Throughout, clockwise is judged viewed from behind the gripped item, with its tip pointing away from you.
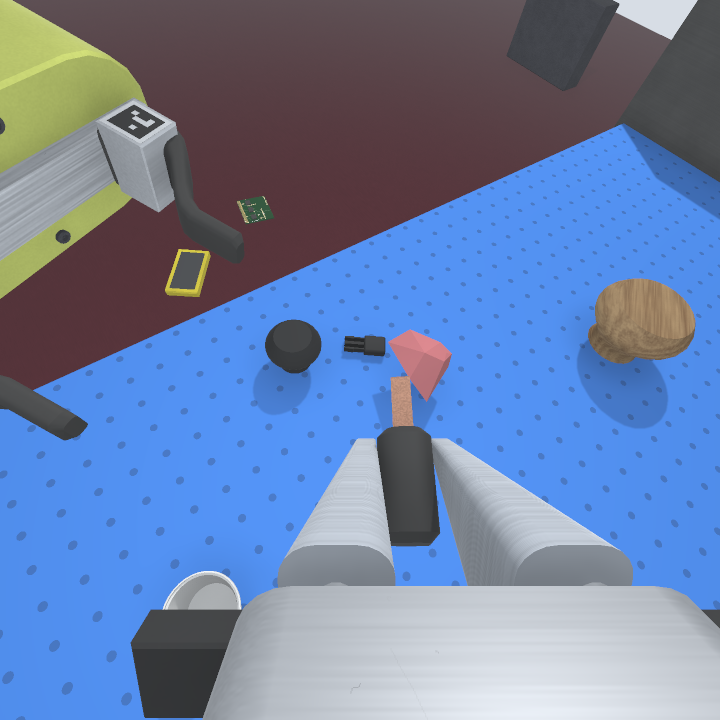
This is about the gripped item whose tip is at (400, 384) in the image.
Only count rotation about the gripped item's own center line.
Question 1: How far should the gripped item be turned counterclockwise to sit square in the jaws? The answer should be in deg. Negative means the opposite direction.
-7.3

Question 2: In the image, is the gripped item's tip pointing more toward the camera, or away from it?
Away

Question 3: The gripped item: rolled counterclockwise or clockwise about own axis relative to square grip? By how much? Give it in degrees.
7.3° counterclockwise
